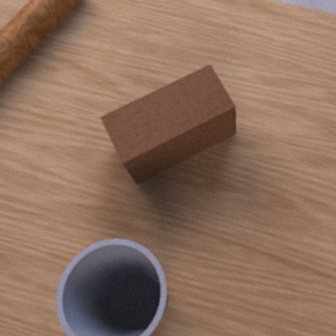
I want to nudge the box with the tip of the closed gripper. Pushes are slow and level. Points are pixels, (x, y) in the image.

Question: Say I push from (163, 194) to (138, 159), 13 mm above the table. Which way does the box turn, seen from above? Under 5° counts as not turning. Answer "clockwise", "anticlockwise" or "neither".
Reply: clockwise

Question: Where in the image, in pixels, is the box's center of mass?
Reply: (172, 126)

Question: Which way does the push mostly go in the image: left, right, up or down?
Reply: up
